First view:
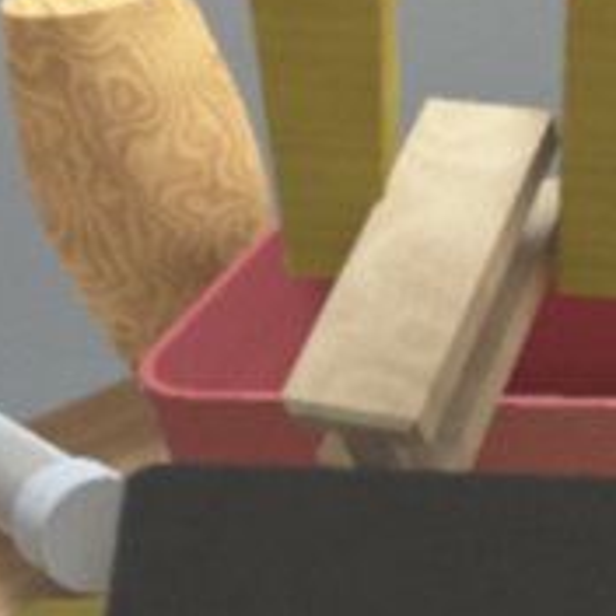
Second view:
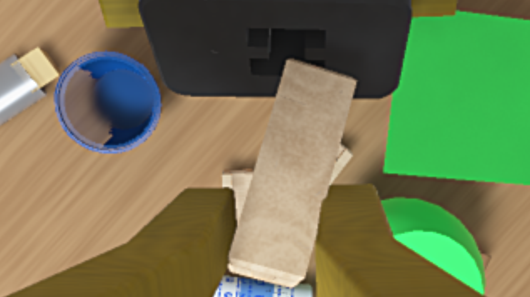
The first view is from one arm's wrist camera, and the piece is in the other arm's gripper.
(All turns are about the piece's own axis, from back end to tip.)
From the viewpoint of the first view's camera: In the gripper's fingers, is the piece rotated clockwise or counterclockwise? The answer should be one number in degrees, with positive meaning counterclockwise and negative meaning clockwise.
12.0

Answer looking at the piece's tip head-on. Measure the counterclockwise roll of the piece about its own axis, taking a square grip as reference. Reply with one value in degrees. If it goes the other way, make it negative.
12.0

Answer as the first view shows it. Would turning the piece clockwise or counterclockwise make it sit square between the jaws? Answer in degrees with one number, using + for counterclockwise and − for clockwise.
-12.0

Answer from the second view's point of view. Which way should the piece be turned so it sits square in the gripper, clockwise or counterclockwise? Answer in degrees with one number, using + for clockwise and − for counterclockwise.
-12.0
